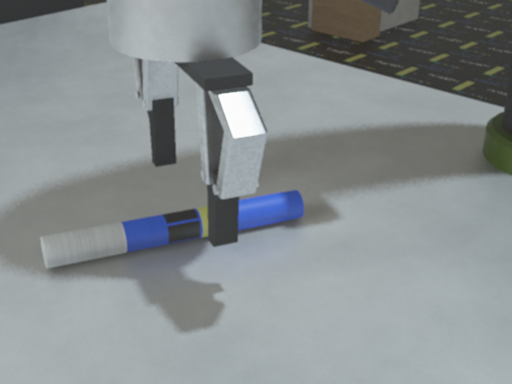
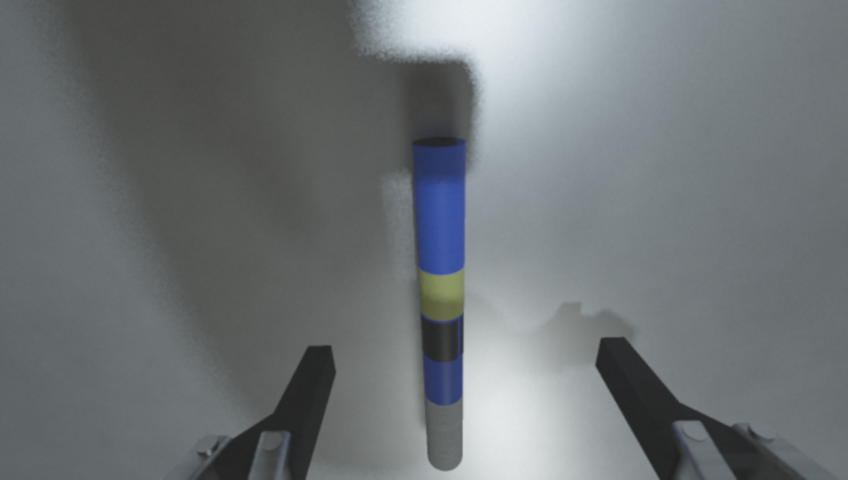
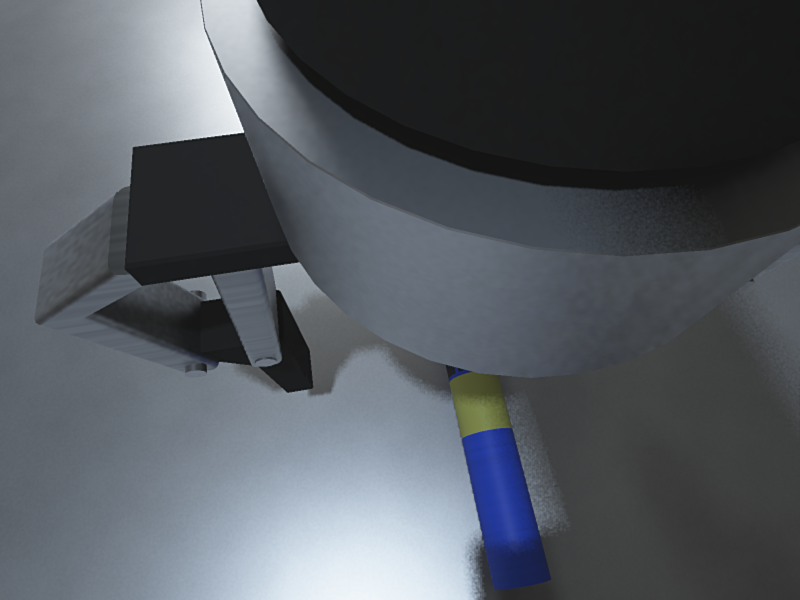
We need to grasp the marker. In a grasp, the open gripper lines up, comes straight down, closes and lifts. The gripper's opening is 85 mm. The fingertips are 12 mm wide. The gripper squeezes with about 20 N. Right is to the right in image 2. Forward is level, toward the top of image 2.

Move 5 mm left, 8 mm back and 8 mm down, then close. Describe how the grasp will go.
The fingers miss it, and close on air.
